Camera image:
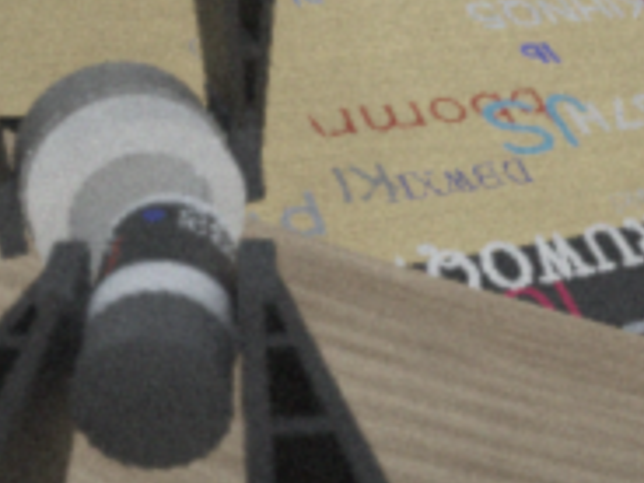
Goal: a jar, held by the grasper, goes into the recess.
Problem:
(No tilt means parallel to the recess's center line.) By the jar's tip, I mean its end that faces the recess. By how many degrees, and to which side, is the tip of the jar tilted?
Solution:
14° to the right
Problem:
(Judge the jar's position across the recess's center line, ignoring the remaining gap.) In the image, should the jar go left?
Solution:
Yes
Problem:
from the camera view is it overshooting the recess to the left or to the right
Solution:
to the right
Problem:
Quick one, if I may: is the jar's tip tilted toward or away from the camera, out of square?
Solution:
Away
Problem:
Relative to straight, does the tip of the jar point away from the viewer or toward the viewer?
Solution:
away
